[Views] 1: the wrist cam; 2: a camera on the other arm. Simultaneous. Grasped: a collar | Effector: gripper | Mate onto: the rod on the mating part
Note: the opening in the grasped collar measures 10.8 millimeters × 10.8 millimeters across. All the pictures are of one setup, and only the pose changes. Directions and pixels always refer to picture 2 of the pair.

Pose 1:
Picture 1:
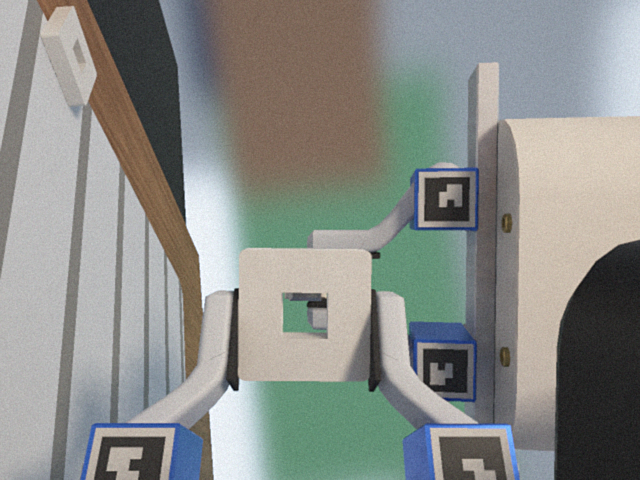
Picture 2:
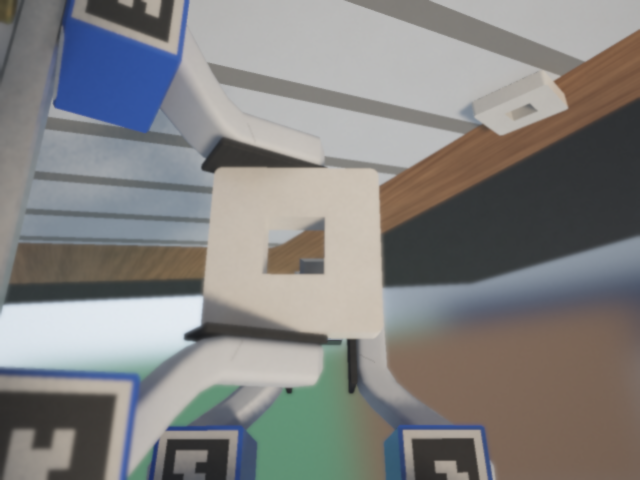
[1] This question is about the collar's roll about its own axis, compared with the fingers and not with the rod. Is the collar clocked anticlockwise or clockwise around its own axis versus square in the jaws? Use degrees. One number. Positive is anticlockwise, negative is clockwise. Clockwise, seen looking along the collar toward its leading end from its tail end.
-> 0
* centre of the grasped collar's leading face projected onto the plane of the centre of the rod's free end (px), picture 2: (299, 276)
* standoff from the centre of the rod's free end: 13.6 mm

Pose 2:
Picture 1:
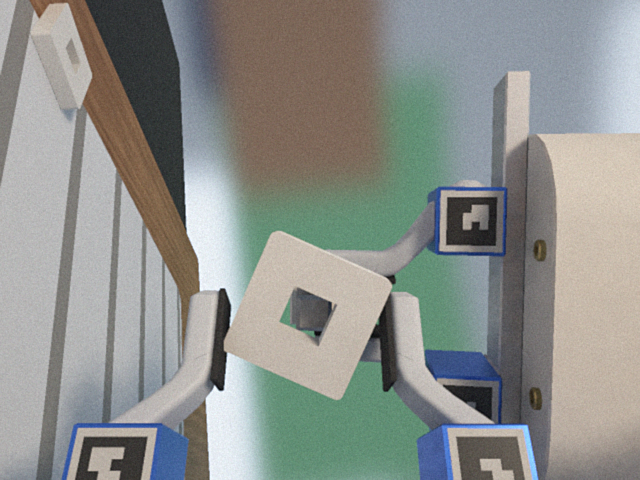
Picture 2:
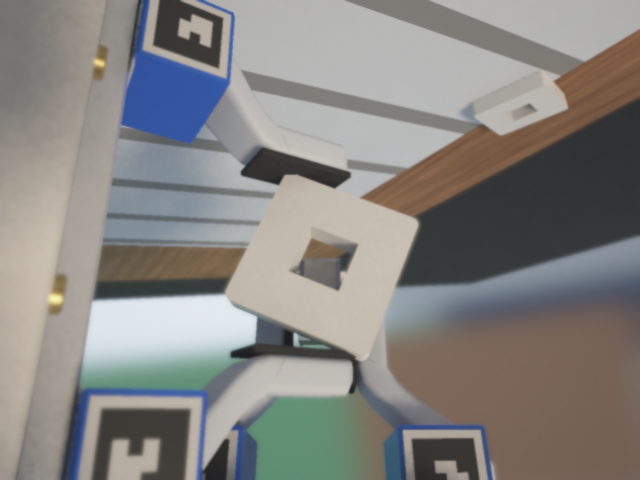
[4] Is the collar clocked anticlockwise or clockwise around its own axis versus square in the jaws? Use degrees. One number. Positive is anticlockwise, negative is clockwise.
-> -23
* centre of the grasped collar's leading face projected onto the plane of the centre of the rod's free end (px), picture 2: (324, 269)
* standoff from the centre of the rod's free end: 0.9 mm

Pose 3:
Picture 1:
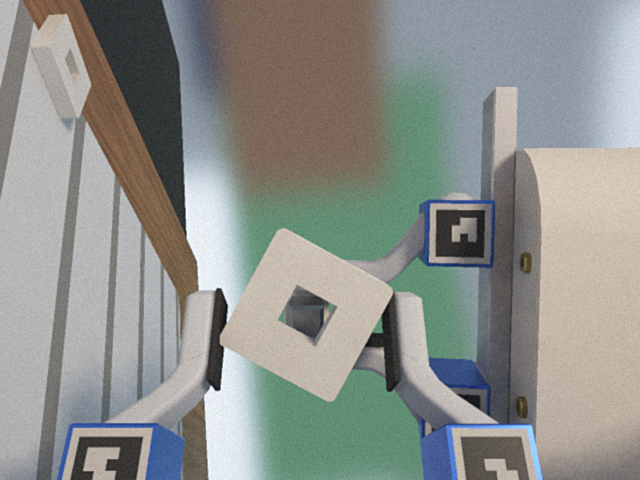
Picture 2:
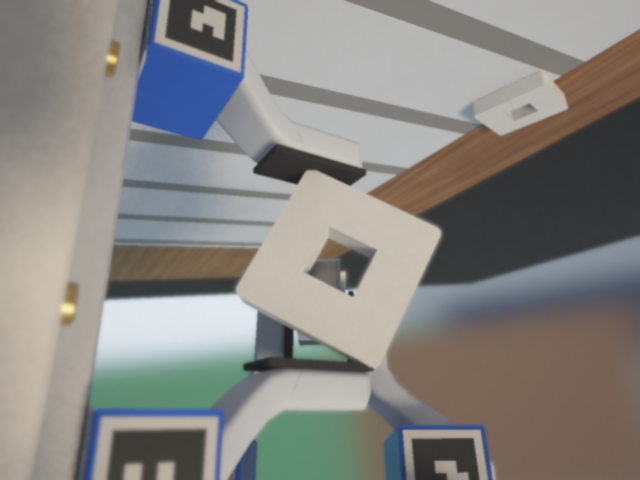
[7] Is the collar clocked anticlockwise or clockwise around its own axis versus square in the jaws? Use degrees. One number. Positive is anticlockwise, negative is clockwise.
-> -28
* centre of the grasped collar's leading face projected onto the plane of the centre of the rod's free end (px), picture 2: (338, 275)
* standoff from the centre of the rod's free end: 4.0 mm

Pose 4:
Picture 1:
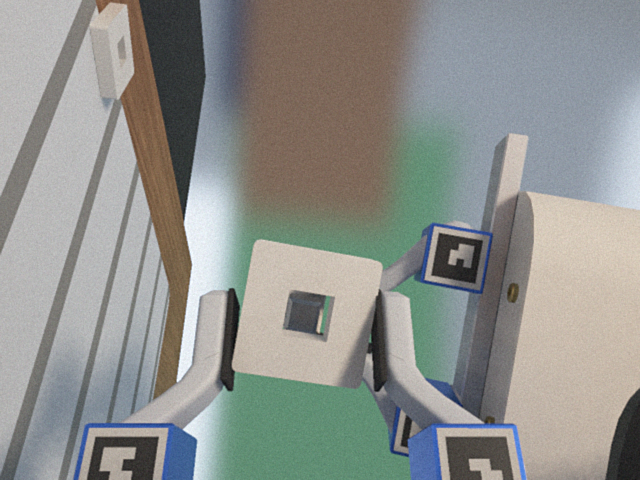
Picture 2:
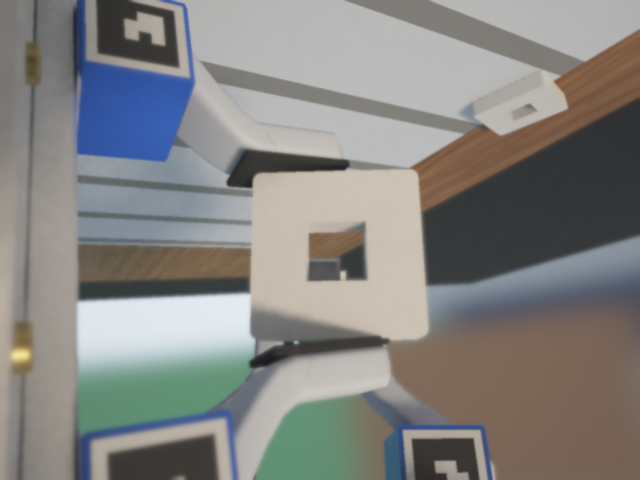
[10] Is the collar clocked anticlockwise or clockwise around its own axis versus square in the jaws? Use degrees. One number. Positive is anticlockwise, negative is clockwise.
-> -10
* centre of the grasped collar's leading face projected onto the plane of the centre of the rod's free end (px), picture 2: (335, 277)
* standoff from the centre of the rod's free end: 12.6 mm

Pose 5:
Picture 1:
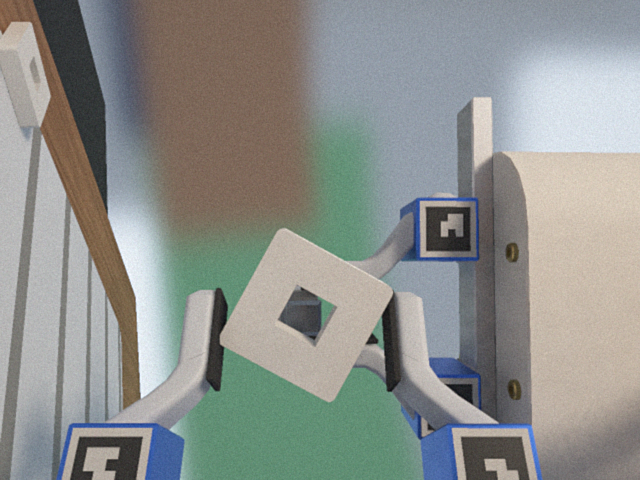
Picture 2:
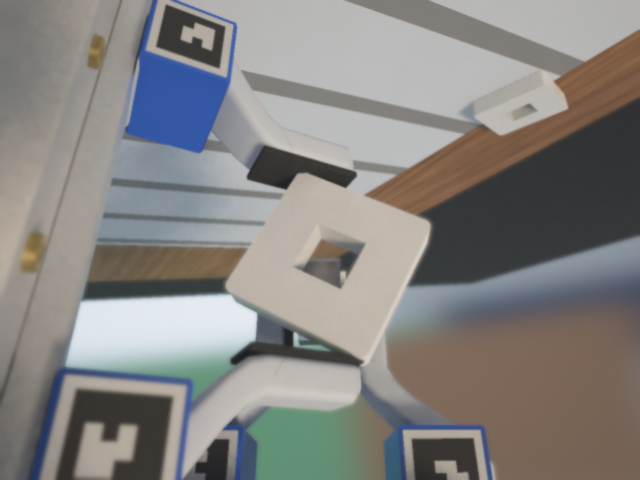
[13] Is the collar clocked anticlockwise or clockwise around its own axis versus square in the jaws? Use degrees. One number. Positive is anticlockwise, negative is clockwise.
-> -28
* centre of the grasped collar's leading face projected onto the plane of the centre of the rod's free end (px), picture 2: (331, 275)
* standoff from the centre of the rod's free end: 4.3 mm
